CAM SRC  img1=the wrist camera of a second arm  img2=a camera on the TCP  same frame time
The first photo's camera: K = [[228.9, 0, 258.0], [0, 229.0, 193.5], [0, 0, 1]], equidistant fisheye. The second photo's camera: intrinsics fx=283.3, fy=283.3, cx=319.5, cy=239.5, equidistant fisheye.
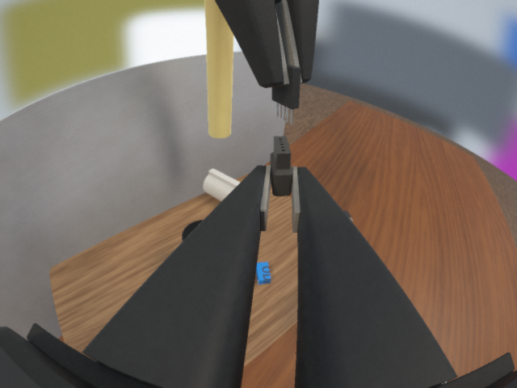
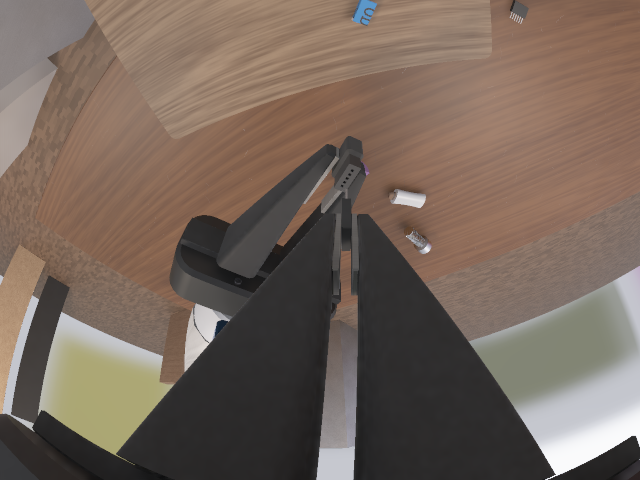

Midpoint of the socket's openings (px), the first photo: (281, 144)
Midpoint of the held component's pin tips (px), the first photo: (284, 120)
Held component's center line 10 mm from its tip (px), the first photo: (284, 97)
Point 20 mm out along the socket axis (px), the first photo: (283, 101)
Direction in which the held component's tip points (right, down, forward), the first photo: [0.02, 0.76, 0.65]
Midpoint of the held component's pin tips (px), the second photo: (346, 198)
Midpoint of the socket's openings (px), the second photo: (347, 178)
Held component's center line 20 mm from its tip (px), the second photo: (346, 234)
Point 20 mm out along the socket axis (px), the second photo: (347, 209)
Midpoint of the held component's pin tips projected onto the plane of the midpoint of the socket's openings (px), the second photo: (346, 181)
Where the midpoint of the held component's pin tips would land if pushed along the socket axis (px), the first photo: (283, 145)
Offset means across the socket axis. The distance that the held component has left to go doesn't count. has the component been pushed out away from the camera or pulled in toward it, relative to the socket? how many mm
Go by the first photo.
pulled in toward the camera, 1.3 mm
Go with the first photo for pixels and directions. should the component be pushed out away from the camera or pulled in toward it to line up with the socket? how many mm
pushed out away from the camera, 1.3 mm
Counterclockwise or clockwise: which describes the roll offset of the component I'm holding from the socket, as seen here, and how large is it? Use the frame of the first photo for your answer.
Counterclockwise, 27°.
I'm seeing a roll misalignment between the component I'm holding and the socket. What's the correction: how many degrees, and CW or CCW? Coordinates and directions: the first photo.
27° CW
